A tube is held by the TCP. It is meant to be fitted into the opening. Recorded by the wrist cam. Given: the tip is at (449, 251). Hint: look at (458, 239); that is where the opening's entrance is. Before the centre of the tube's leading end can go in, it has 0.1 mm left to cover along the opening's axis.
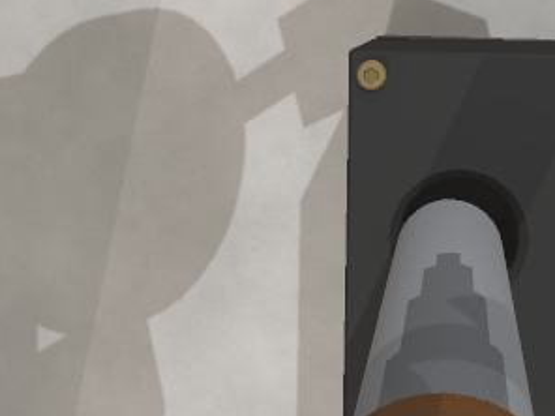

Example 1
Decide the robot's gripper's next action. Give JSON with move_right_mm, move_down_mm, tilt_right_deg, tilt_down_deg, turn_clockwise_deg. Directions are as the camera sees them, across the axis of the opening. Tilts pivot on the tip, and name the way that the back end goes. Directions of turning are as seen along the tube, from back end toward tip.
{"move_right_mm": 2.2, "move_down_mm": -2.9, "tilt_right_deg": 0, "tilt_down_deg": 0, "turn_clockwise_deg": 0}
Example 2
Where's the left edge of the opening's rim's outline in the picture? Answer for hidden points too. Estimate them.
(397, 239)
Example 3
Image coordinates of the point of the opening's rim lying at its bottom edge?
(458, 299)
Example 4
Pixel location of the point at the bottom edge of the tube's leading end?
(449, 298)
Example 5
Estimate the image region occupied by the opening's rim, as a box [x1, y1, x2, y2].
[398, 178, 519, 299]
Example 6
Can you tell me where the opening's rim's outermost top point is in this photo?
(458, 178)
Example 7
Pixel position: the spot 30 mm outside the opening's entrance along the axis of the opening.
(459, 275)
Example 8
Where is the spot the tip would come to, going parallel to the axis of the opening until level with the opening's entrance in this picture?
(449, 251)
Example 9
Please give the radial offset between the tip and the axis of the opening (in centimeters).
0.4
